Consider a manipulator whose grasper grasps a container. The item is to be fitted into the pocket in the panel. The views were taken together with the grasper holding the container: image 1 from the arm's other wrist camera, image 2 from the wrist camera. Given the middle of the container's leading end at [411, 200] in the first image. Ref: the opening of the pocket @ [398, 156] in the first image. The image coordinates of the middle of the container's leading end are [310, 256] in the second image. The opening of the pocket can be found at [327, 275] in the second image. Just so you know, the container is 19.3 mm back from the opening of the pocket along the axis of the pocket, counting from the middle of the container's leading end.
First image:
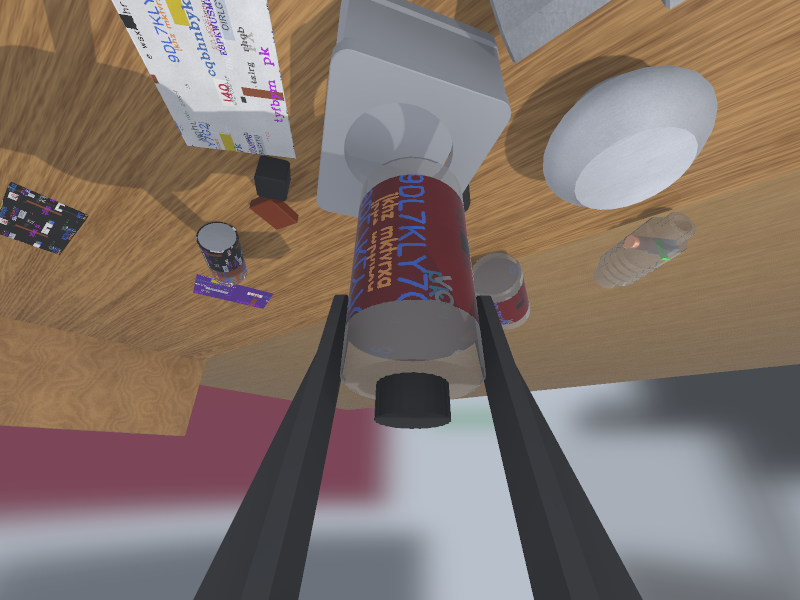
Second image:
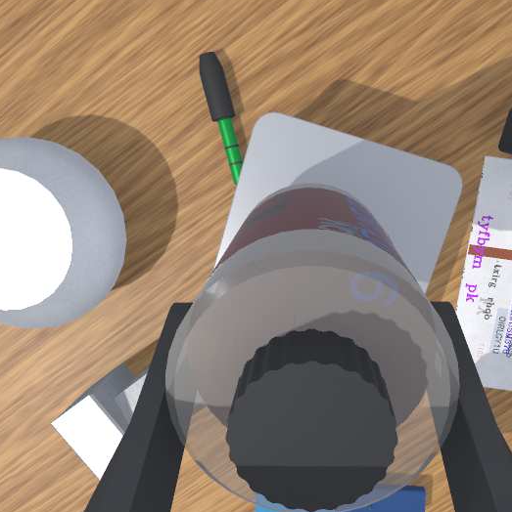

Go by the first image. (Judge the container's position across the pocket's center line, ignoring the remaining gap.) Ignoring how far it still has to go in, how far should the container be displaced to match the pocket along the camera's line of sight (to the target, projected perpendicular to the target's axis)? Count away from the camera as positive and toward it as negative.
-9.9 mm

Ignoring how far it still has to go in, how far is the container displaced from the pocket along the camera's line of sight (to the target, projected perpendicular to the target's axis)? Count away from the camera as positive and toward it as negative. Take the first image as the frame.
+9.9 mm

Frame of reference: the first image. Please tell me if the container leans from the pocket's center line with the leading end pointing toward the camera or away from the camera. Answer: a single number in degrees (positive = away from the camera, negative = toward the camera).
6

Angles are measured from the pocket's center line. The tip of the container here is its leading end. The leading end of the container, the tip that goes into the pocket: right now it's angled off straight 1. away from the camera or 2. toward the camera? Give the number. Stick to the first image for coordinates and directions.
1

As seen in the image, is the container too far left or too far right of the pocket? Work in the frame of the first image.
Too far right
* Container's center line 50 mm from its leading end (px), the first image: [411, 280]
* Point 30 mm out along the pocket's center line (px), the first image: [397, 202]
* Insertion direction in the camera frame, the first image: [0.01, -0.90, 0.44]
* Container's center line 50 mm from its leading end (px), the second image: [310, 307]
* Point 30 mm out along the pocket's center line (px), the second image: [330, 291]
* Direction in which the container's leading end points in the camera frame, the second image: [0.03, -0.27, 0.96]
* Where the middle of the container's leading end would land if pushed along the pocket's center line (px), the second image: [310, 249]
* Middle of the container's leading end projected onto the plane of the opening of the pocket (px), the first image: [411, 172]

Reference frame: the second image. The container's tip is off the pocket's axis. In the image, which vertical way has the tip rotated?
Up

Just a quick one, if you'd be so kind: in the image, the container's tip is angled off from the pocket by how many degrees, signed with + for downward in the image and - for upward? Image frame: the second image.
-6°

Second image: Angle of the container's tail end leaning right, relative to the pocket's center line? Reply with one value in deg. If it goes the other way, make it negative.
0
